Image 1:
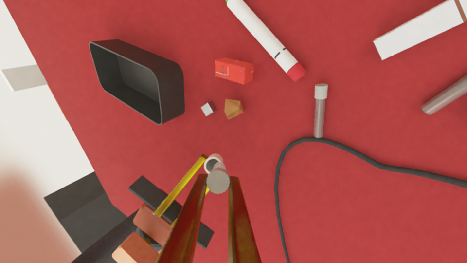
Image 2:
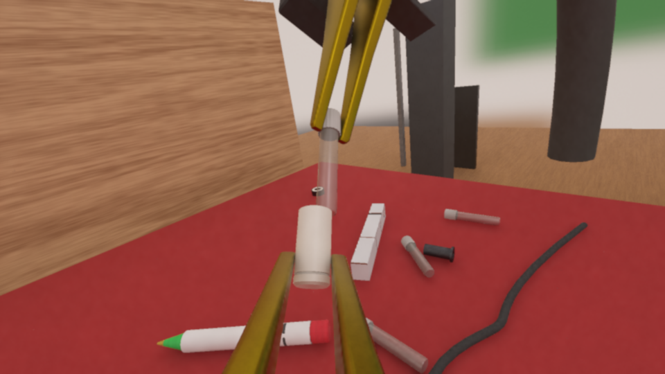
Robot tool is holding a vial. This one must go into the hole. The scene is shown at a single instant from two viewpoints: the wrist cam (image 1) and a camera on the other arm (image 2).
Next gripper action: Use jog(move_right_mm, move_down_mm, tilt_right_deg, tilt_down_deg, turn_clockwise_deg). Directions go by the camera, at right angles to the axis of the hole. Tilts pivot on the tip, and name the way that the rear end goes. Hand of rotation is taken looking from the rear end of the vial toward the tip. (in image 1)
jog(-5.4, -1.5, -2, 2, 0)
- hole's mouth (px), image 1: (213, 165)
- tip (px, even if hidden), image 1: (219, 167)
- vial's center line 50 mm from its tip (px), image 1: (218, 178)
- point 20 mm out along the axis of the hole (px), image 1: (211, 169)
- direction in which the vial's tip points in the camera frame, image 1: [-0.06, 0.05, 1.00]
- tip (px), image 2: (326, 213)
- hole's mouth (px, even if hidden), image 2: (315, 211)
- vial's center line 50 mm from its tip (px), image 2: (329, 131)
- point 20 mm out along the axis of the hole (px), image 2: (317, 174)
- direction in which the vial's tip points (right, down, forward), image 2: [-0.02, 0.87, -0.49]
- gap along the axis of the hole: 0.3 mm
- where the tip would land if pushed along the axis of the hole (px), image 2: (326, 214)
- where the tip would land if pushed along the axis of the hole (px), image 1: (219, 167)
